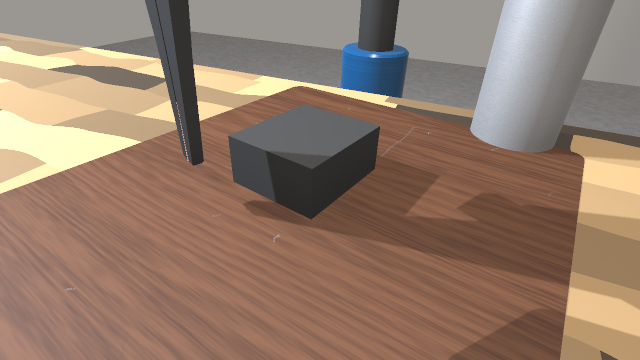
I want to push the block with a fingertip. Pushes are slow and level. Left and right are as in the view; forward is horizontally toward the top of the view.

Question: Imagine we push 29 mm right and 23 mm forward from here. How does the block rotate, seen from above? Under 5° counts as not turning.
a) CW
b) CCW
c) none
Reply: a
